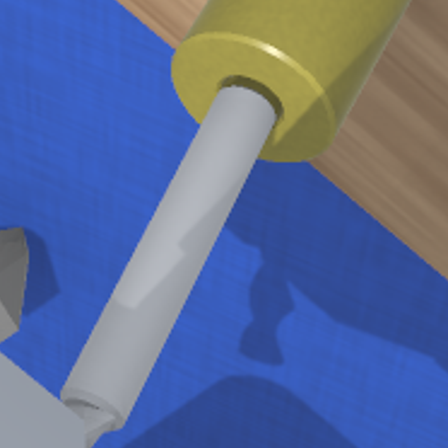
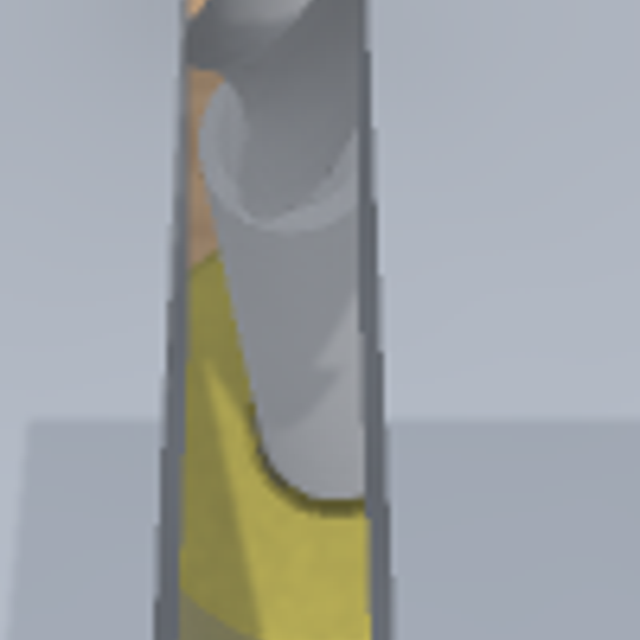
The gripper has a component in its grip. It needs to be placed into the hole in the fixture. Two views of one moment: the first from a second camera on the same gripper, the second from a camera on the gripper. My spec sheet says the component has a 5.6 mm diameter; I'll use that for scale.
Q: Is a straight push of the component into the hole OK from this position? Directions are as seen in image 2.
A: Not yet. Tilt the component's rear end 3° to the right, pivoting on its leading end. Then slide it straight in.
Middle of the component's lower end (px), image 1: (248, 103)
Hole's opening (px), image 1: (250, 102)
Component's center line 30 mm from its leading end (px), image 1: (104, 384)
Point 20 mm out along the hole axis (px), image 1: (147, 274)
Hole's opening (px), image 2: (335, 426)
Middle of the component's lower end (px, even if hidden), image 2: (338, 425)
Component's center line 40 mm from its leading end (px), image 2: (276, 56)
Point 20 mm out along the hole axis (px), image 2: (342, 262)
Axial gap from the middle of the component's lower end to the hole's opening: 0.3 mm
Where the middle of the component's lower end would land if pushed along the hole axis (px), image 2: (338, 427)
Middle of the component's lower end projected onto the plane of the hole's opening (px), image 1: (249, 101)
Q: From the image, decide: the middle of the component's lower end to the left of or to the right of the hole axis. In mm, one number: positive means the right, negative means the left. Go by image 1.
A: -0.1
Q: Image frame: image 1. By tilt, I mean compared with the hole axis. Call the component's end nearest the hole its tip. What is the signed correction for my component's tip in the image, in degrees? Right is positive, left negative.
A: 3°
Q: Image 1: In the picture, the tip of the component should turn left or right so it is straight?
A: right
